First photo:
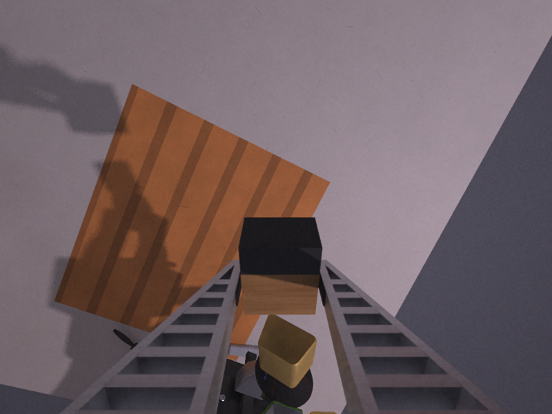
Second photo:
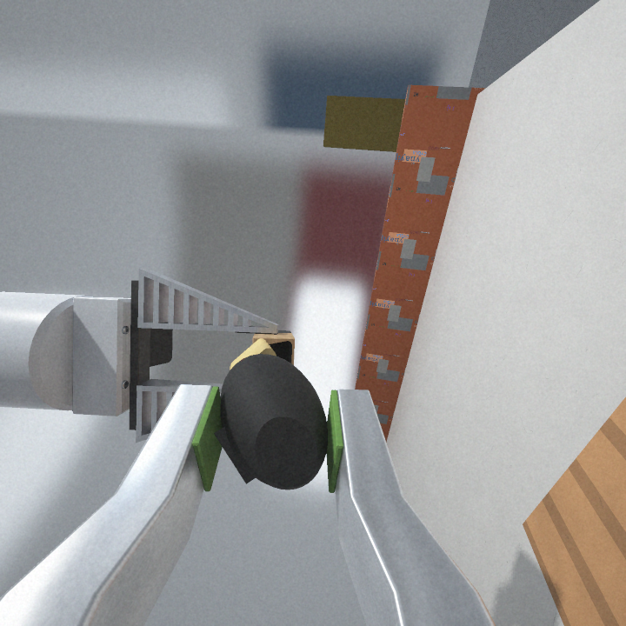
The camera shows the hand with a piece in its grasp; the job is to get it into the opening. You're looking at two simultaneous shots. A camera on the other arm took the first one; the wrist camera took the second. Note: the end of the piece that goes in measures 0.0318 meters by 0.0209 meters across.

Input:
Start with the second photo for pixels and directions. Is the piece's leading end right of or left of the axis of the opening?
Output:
left

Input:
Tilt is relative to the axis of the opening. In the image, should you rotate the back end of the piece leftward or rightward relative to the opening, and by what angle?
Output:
Leftward, 7°

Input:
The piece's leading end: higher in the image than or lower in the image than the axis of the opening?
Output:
higher

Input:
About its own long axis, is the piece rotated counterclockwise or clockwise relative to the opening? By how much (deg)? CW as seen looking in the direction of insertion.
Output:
30° counterclockwise

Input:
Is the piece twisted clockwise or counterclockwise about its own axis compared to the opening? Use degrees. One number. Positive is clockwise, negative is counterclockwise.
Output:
-30
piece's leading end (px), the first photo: (284, 338)
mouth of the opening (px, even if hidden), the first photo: (279, 296)
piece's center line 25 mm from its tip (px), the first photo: (284, 359)
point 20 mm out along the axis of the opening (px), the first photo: (279, 321)
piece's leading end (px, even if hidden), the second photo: (259, 375)
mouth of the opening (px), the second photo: (272, 368)
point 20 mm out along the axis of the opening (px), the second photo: (273, 377)
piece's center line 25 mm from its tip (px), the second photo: (265, 391)
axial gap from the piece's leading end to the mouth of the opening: 26.5 mm
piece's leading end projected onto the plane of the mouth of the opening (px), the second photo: (261, 362)
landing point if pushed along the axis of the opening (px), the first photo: (285, 306)
